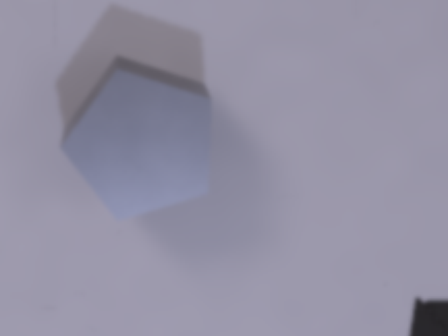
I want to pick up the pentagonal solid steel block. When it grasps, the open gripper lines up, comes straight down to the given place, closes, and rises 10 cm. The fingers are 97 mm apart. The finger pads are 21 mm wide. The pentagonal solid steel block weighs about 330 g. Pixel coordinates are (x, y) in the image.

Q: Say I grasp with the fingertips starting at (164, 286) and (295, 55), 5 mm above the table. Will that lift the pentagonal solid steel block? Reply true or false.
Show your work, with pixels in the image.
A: Way in: clear.
The fingers overlap it by 19 mm from their tips.
They meet a corner or a slope.
That's too steep for friction to hold.
Answer: false
